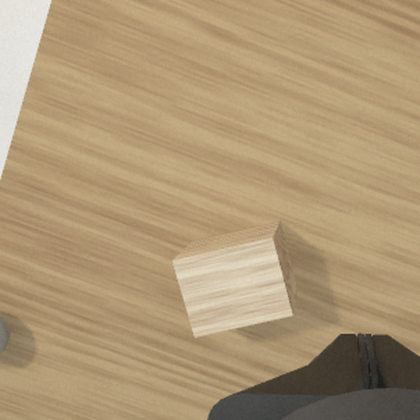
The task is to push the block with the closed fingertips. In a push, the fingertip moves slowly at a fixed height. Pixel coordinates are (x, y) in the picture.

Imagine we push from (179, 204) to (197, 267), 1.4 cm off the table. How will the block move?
It slides, and turns counterclockwise by about 35° (seen from above).
